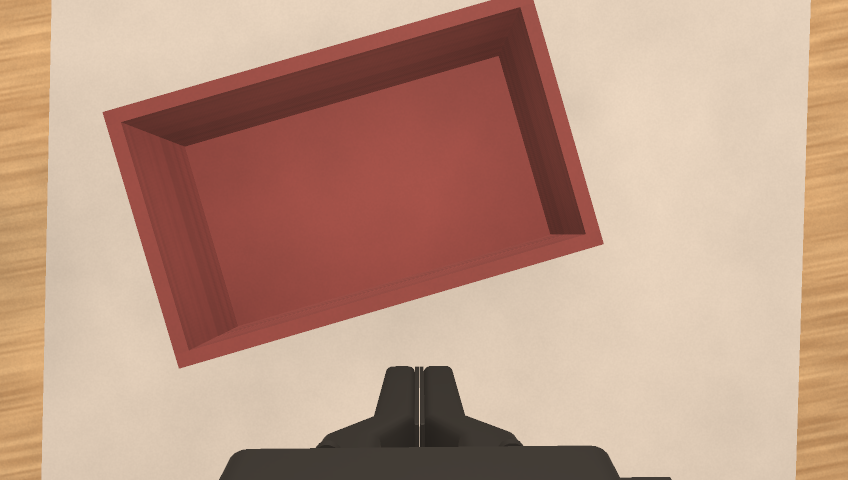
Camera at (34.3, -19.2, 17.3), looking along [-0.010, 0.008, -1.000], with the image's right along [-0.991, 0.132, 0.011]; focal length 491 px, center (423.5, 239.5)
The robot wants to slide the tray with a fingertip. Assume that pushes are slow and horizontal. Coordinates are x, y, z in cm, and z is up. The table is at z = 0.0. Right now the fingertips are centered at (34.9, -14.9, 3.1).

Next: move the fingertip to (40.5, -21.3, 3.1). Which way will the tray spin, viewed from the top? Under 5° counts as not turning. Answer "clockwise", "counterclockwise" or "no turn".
clockwise
